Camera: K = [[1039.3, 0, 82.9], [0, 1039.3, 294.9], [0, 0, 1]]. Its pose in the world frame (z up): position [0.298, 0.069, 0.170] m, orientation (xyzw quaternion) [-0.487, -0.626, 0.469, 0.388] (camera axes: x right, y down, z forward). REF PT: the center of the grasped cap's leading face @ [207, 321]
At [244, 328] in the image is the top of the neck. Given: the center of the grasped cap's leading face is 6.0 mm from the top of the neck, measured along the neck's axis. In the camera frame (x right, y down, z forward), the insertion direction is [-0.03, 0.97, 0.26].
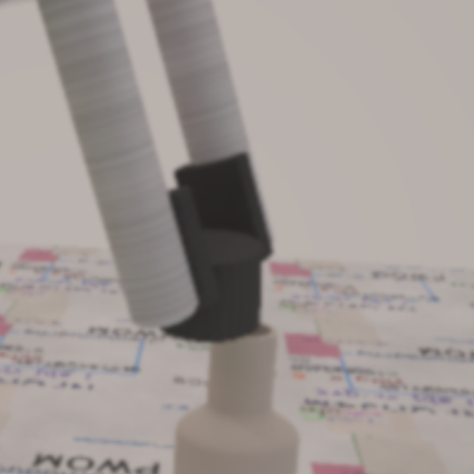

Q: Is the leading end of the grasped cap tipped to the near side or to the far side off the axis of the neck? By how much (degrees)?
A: Far side, 8°

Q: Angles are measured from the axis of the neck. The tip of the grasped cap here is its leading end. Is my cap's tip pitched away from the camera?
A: Yes.

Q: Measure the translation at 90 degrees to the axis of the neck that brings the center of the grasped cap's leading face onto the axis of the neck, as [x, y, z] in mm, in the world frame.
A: [-17.6, 5.8, 0.0]

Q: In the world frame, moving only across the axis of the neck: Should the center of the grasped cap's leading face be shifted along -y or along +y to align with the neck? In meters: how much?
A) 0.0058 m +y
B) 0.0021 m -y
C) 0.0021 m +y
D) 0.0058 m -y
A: A

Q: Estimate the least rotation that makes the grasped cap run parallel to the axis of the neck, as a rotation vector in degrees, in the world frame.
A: [-2, -8, 0]

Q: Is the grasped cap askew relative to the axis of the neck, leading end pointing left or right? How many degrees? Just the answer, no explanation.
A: Right, 3°

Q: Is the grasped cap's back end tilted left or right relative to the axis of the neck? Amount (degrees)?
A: Left, 3°

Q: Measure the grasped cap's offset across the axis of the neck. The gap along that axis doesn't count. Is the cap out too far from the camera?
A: No

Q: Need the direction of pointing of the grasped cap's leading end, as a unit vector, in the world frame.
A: [-0.14, 0.04, -0.99]

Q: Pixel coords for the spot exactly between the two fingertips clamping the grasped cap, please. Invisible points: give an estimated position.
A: [209, 284]

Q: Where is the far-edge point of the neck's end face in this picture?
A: [244, 319]

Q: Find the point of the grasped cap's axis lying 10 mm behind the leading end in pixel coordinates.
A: [208, 270]

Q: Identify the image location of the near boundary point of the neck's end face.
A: [244, 338]

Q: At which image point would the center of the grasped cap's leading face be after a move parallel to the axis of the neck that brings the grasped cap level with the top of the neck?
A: [206, 352]
